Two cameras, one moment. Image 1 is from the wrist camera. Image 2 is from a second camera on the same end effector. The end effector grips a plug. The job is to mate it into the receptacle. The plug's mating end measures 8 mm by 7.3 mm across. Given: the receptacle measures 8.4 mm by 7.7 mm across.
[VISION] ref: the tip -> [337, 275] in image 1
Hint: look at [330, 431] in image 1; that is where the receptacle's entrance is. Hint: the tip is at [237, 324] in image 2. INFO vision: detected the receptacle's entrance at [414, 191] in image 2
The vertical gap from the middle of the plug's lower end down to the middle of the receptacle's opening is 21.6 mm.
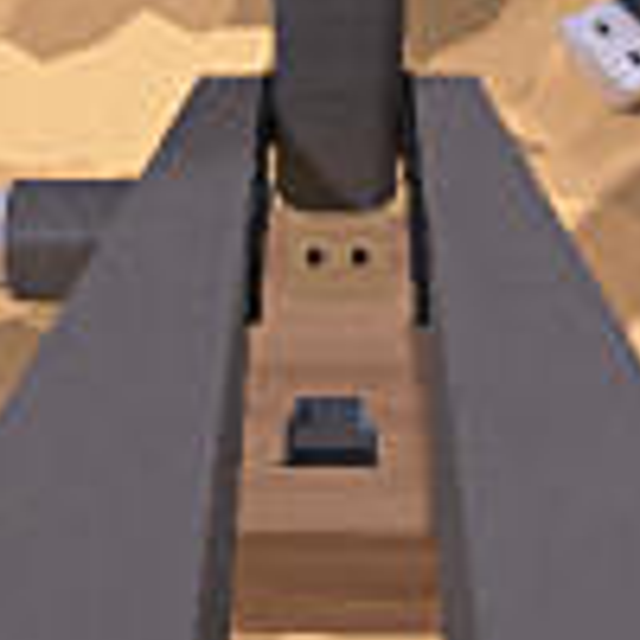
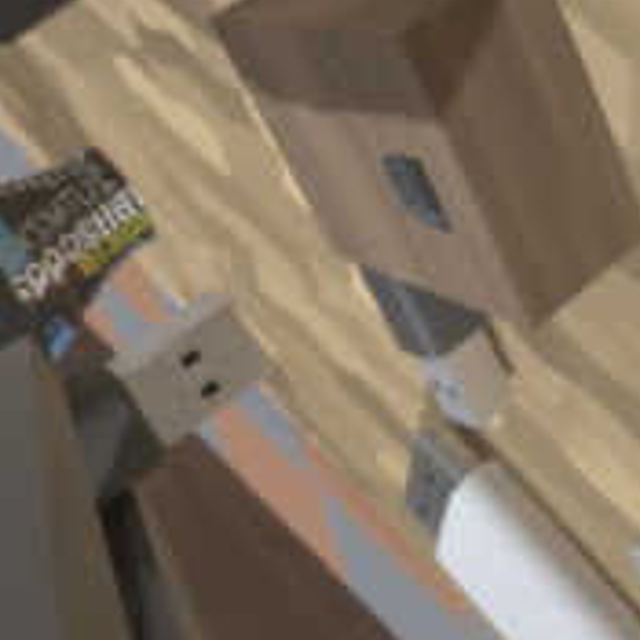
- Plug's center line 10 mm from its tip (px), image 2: [147, 389]
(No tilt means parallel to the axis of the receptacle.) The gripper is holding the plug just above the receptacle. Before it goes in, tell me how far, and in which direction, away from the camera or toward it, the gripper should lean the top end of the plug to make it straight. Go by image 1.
5 degrees, toward the camera
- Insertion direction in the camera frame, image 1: [-0.07, 0.79, 0.62]
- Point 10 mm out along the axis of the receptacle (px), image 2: [334, 250]
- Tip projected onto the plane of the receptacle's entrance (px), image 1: [329, 431]
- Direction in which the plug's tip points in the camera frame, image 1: [-0.03, 0.83, 0.55]
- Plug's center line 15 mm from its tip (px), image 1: [337, 141]
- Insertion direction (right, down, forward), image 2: [0.81, -0.58, 0.08]
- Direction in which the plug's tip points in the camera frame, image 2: [0.81, -0.58, -0.01]
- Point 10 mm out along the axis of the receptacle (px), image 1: [334, 362]
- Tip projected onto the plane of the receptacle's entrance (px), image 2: [414, 191]
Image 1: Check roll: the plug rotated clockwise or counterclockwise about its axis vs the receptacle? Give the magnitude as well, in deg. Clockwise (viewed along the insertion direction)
1° counterclockwise
